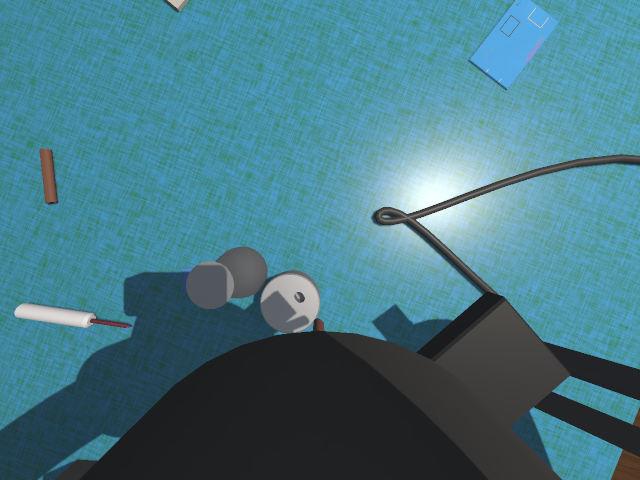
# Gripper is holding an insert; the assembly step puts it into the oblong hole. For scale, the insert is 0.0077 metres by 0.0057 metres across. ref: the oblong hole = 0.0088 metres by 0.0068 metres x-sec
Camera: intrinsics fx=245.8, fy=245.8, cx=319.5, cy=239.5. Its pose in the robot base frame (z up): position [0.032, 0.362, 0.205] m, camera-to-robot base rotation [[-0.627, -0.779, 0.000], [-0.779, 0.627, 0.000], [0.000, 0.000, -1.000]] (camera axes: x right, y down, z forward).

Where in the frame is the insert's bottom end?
[318, 323]
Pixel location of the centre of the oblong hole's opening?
[299, 297]
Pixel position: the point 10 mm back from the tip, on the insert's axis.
[318, 329]
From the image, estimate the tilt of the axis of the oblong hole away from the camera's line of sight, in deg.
13.9
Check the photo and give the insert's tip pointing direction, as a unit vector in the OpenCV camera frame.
[0.00, 0.00, 1.00]
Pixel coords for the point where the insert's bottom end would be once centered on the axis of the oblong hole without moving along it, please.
[296, 304]
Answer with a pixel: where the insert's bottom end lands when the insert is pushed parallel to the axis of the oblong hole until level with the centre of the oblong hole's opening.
[318, 314]
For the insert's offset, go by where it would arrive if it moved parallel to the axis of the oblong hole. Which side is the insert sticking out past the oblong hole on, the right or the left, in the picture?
right
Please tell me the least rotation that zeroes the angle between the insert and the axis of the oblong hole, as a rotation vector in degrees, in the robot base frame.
[0, 0, 0]
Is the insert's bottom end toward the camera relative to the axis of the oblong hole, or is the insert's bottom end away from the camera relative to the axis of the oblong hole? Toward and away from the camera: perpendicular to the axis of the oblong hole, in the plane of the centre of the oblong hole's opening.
away
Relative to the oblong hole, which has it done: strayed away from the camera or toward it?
away
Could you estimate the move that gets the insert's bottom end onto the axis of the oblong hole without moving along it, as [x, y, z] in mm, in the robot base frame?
[19.0, 3.4, 0.0]
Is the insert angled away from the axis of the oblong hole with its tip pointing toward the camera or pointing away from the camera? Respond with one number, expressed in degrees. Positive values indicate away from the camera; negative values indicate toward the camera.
0.0
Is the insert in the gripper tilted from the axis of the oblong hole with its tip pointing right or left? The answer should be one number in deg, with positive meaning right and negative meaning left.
0.0
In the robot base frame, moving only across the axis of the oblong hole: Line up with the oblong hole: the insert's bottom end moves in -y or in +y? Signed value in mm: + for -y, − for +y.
-3
